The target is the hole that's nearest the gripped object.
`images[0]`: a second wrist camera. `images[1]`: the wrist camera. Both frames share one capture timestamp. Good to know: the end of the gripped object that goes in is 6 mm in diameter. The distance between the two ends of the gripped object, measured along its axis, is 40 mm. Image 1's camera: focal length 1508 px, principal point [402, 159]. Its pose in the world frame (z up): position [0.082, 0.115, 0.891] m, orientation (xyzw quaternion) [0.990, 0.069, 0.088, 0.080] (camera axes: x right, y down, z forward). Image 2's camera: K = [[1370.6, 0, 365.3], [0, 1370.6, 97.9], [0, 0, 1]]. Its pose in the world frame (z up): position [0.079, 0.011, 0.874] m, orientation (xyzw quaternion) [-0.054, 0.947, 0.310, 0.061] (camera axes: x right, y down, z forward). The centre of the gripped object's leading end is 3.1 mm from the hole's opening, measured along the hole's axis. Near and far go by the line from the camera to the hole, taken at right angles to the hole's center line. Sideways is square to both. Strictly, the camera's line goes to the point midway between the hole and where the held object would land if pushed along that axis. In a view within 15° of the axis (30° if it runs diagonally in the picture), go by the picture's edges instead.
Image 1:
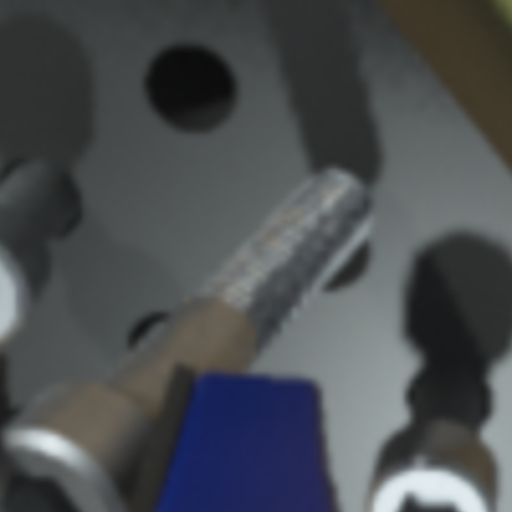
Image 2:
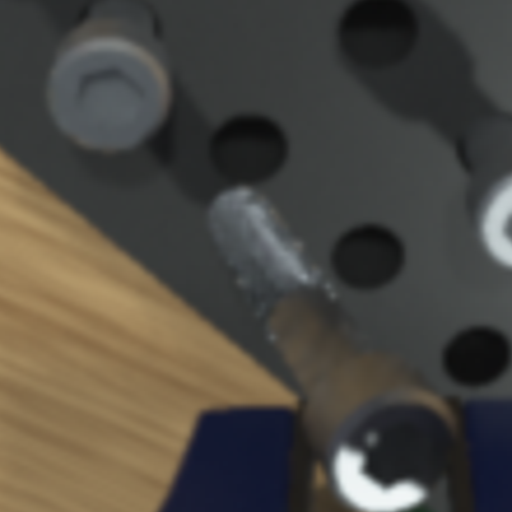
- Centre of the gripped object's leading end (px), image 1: [339, 206]
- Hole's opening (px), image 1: [324, 249]
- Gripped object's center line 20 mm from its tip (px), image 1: [216, 333]
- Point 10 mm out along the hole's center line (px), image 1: [301, 310]
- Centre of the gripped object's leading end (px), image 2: [238, 217]
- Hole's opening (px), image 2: [249, 149]
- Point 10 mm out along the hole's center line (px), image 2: [253, 197]
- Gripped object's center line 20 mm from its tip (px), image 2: [304, 318]
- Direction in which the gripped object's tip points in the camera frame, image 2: [-0.34, -0.32, 0.88]
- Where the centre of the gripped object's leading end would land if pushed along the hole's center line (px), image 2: [237, 202]
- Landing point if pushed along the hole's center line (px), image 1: [345, 189]
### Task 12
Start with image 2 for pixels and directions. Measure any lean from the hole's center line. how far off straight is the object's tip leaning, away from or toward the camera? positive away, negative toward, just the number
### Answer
+1.7°
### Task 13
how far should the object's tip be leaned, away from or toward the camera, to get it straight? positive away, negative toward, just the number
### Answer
-1.7°
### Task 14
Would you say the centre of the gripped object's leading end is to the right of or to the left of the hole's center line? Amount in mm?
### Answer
Left, 1.4 mm
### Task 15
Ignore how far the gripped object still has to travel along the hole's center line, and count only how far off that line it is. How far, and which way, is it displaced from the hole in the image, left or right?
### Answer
1.4 mm left
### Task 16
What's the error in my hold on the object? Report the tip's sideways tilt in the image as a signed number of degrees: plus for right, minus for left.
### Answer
-13.5°
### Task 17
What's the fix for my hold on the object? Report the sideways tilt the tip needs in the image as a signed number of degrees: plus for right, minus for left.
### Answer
13.5°
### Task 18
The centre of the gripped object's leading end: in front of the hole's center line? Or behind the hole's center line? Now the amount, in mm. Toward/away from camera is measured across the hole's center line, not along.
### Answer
Behind, 5.3 mm
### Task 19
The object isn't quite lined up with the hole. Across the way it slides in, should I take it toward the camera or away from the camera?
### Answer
toward
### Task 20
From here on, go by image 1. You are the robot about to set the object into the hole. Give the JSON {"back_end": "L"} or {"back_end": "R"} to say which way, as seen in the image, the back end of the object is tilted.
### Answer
{"back_end": "L"}
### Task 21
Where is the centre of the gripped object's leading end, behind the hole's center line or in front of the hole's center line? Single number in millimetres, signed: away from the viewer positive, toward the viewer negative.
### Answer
-5.4
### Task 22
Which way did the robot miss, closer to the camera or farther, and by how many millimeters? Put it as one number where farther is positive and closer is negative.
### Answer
-5.4 mm
